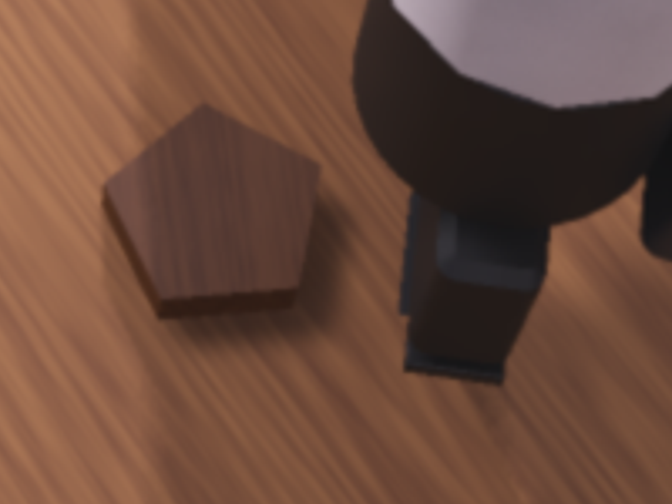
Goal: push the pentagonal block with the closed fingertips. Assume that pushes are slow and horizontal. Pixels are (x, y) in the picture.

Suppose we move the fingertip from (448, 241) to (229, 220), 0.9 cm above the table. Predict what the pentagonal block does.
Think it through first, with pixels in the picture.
In the picture, it goes mostly left.
The center of mass is at (215, 217).
The push's line passes through the center of mass.
Pushing left, through the center of mass, slides it with almost no turn.
Answer: It slides along with almost no turn.
